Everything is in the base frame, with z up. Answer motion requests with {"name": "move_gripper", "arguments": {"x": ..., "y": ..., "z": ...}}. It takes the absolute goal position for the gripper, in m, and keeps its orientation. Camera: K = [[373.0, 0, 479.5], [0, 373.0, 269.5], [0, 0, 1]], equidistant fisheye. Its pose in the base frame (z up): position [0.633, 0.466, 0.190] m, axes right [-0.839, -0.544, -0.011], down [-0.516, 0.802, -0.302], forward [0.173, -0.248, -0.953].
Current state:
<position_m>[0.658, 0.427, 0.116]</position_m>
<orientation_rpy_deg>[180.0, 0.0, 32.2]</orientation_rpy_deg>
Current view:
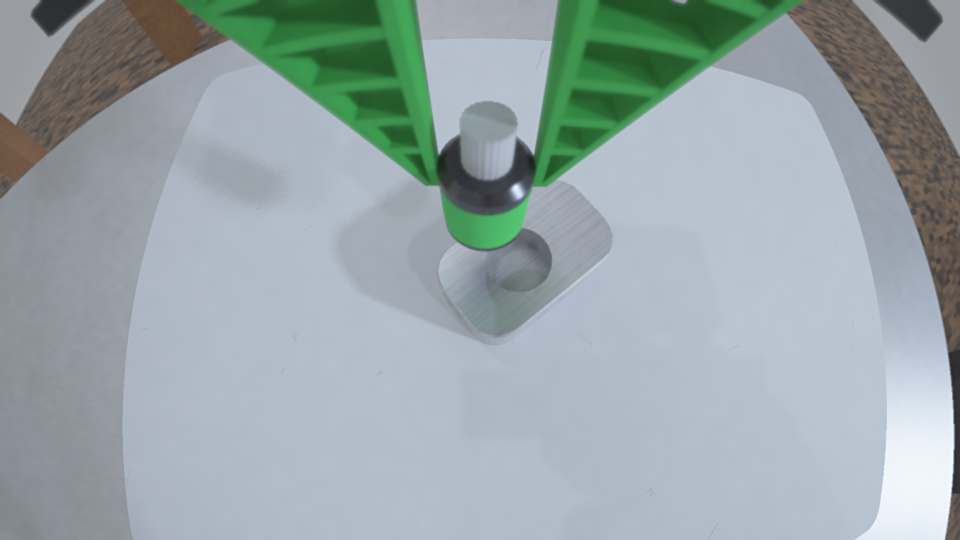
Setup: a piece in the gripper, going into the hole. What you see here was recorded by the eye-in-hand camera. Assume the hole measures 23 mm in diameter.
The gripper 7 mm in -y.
{"name": "move_gripper", "arguments": {"x": 0.658, "y": 0.420, "z": 0.116}}
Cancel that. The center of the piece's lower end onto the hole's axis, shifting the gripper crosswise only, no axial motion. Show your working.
Now at [0.658, 0.427, 0.116]
Move by [-0.011, -0.004, 0.000]
x: 0.658 - 0.011 = 0.647
y: 0.427 - 0.004 = 0.423
z: 0.116 + 0.000 = 0.116
Answer: {"name": "move_gripper", "arguments": {"x": 0.647, "y": 0.423, "z": 0.116}}
